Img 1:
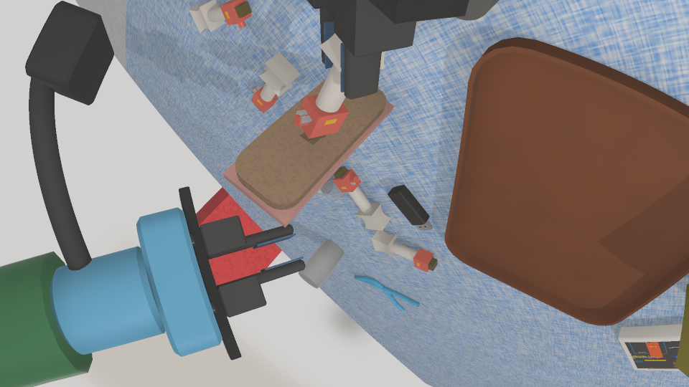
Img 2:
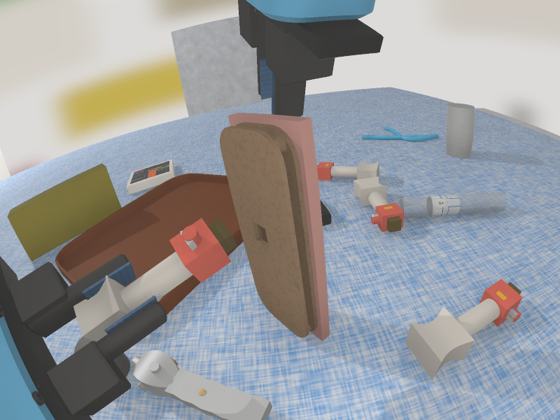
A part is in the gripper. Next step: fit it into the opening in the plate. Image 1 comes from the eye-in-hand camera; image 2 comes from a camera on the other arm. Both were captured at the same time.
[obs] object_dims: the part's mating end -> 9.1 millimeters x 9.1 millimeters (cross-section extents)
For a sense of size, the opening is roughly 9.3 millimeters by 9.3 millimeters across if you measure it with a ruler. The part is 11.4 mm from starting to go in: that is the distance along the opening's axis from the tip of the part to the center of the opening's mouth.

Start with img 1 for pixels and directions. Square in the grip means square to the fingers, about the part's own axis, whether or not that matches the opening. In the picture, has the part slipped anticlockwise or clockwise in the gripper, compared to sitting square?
anticlockwise
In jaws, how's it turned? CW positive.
-12°
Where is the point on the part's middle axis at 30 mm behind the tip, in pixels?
(335, 88)
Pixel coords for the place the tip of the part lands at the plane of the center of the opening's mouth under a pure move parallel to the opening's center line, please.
(311, 145)
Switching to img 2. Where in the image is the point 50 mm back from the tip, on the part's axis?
(126, 304)
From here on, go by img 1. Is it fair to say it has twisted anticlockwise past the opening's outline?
No
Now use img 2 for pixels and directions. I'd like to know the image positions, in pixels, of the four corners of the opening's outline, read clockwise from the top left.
(251, 220), (265, 228), (269, 248), (256, 239)
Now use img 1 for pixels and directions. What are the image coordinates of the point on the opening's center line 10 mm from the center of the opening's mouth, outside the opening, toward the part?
(313, 123)
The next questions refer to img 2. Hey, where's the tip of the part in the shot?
(228, 232)
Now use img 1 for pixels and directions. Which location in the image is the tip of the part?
(313, 132)
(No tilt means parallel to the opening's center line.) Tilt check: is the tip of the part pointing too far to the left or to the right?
left
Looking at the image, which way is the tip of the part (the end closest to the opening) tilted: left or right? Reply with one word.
left
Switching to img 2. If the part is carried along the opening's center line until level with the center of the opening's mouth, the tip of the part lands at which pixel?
(252, 220)
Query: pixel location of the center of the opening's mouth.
(260, 234)
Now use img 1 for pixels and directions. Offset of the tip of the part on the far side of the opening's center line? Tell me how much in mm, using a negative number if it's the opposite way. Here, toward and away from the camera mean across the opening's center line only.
-6.6
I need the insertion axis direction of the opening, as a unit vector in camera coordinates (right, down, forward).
[-0.17, 0.42, 0.89]
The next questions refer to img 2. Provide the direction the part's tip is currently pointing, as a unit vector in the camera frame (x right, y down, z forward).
[0.79, -0.56, 0.27]
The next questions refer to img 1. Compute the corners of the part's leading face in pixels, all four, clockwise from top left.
(301, 127), (316, 124), (324, 137), (309, 140)
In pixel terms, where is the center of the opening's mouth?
(312, 135)
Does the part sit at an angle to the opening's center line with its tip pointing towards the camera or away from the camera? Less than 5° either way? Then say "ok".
towards
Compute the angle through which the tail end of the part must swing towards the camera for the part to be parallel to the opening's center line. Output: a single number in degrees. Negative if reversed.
8
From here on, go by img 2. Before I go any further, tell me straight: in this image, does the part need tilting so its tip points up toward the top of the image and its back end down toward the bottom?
No
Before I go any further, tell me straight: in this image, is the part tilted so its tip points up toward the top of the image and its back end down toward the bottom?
Yes
